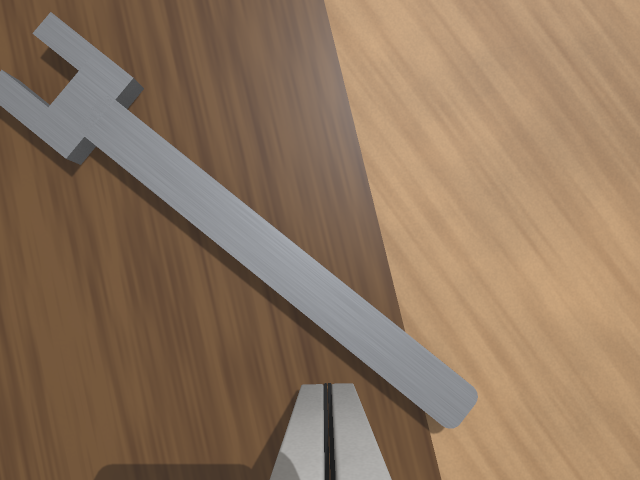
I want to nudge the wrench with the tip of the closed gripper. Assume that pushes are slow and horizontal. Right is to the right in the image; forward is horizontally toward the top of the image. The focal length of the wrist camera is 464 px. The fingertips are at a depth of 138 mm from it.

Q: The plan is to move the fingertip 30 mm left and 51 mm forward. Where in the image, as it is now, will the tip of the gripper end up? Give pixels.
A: [227, 221]

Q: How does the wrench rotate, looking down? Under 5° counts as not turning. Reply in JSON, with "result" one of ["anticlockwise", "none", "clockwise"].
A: {"result": "anticlockwise"}
